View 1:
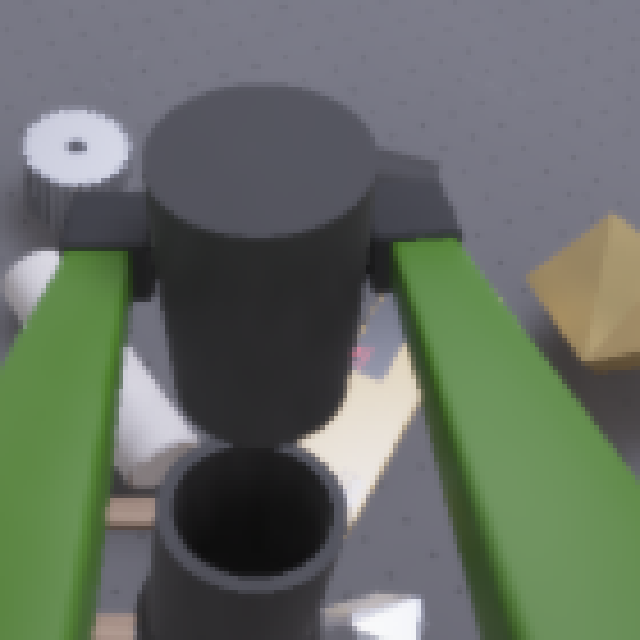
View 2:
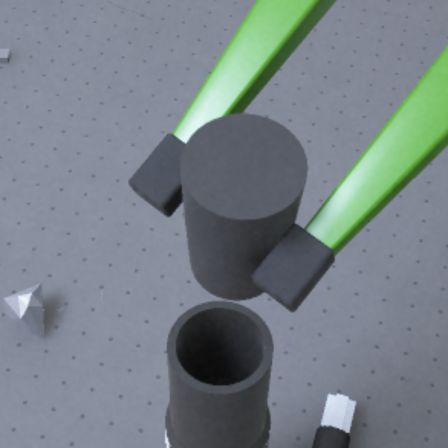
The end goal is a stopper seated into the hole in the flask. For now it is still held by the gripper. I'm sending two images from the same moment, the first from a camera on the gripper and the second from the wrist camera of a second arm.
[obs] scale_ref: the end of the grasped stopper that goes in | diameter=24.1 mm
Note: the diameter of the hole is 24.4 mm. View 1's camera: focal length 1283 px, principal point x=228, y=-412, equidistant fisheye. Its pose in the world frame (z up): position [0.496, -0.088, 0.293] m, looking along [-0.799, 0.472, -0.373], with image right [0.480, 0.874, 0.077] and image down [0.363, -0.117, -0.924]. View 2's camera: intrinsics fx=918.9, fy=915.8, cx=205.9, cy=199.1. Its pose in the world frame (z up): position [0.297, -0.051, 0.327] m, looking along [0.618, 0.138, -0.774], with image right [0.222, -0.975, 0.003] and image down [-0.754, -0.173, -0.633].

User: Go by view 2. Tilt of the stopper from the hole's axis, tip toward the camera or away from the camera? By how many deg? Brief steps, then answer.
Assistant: If it were straight, the stopper would be seen about 36° from end-on
It's seen about 28° from end-on
Its tail end leans 36 - 28 = 8° toward the camera, so its tip points away from the camera
Answer: away, 8 deg
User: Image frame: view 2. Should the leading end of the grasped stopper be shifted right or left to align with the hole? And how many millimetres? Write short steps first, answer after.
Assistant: Tip at x=236, y=258, hole at x=220, y=345
Gap along the axis ≈ 41.3 mm
Pushed straight in, it lands at x=231, y=347
Its miss has a component of 11.6 px right
Scale that way ≈ 3.68 px/mm
Offset = 11.6 / 3.68 = 3.2 mm
Answer: left, 3.2 mm
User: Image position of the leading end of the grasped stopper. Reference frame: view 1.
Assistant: x=261, y=381
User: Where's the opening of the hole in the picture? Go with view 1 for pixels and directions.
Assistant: x=252, y=510
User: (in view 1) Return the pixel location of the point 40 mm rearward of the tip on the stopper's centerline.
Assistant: x=259, y=158
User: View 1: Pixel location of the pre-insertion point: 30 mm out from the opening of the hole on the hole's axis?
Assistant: x=273, y=414
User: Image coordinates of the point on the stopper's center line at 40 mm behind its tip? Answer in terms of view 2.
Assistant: x=243, y=166
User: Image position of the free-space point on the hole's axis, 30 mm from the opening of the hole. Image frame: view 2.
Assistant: x=221, y=284
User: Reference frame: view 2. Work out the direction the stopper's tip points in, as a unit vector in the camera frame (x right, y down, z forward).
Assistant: [-0.01, 0.52, 0.85]
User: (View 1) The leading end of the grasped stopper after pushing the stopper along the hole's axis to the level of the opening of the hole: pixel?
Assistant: x=235, y=519
